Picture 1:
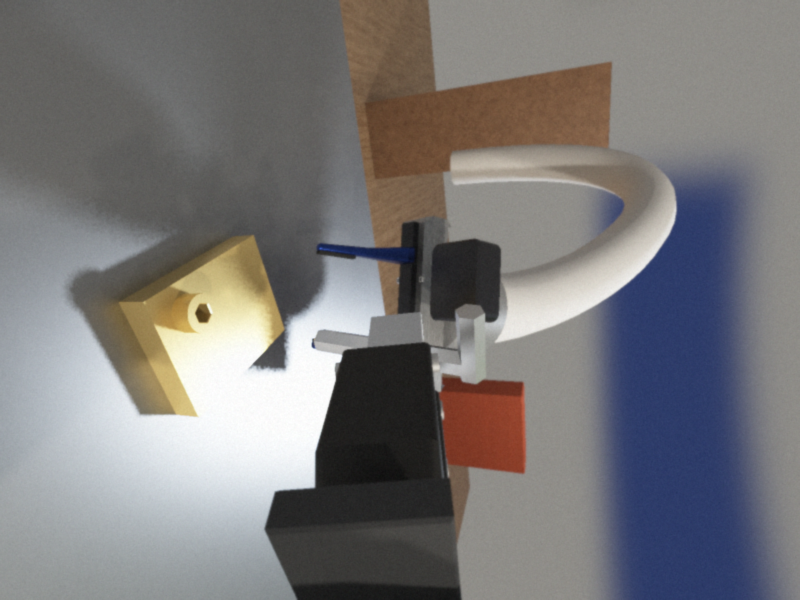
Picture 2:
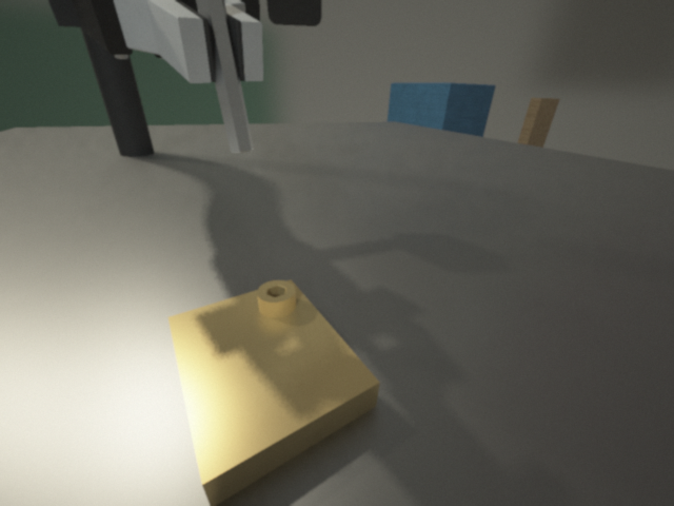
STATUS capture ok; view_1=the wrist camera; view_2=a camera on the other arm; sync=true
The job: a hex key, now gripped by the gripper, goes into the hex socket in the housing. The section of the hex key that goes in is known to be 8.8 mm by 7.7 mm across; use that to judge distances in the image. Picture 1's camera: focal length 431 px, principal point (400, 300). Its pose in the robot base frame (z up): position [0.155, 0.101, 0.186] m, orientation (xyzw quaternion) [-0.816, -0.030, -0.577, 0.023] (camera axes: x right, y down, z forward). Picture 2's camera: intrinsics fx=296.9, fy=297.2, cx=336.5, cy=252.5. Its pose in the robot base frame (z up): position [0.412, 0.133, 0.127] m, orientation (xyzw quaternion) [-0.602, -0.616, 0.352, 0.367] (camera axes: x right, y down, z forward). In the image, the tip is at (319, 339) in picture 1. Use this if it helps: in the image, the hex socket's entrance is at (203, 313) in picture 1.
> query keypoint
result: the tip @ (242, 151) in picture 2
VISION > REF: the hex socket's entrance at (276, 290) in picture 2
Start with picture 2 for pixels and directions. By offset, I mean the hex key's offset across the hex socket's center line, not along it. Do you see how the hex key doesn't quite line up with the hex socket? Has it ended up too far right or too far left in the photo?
It's ended up too far left.
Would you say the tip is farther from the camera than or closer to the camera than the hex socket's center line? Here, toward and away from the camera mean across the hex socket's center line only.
Farther
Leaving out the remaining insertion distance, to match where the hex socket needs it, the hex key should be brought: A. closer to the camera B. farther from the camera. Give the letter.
A
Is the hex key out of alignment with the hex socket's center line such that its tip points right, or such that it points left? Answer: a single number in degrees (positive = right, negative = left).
5.4
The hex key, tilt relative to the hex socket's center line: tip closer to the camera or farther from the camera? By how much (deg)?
4.1° closer
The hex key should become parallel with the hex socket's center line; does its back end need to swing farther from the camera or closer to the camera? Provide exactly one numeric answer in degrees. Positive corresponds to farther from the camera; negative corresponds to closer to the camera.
-4.1
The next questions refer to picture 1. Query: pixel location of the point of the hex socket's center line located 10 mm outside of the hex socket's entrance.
(222, 313)
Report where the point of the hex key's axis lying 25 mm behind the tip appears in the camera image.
(380, 349)
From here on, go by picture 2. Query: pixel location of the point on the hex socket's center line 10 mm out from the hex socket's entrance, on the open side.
(274, 272)
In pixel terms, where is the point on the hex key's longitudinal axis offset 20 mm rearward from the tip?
(229, 91)
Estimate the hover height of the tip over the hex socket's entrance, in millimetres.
59.9
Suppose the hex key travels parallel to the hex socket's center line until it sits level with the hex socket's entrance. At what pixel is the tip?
(258, 283)
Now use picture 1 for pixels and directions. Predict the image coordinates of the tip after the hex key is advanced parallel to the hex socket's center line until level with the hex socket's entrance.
(191, 335)
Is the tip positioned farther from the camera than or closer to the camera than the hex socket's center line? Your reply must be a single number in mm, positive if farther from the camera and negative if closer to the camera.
-5.8
